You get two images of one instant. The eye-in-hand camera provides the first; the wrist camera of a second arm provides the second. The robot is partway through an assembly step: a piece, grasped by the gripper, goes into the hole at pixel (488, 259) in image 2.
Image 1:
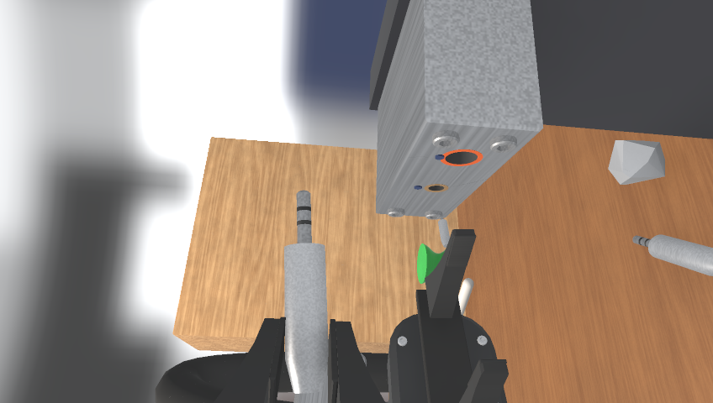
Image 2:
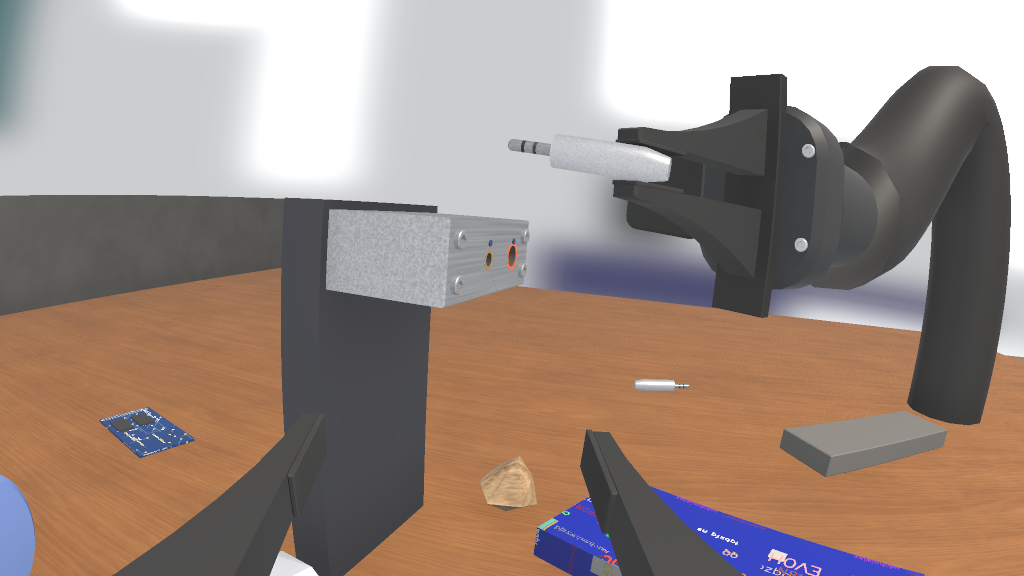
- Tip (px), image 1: [303, 191]
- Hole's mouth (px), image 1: [436, 188]
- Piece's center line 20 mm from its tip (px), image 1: [305, 271]
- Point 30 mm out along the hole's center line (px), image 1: [438, 306]
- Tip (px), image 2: [509, 144]
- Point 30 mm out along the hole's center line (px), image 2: [588, 271]
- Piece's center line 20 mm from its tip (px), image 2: [575, 153]
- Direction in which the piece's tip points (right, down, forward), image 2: [-0.92, -0.22, 0.34]
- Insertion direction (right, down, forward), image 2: [-0.93, -0.12, 0.33]
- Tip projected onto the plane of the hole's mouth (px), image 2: [498, 144]
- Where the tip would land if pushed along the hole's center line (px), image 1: [304, 178]
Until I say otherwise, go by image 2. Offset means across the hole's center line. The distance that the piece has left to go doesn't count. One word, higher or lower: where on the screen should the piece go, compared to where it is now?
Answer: lower
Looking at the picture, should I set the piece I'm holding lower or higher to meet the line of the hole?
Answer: lower
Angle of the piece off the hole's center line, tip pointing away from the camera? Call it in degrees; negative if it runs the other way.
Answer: 1
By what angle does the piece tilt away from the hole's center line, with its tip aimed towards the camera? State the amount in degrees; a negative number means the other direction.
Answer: -1
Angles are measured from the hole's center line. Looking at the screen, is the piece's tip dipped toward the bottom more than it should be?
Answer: No
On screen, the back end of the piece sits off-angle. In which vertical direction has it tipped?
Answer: Down
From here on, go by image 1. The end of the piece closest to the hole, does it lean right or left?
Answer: It leans left.
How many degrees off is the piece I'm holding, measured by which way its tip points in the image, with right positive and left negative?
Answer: -5°
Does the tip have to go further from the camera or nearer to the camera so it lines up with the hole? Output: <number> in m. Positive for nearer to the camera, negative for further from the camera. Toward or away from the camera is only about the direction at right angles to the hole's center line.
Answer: -0.005
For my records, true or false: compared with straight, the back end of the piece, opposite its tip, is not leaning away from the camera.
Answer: False
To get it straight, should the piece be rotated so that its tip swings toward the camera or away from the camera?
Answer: Away from the camera
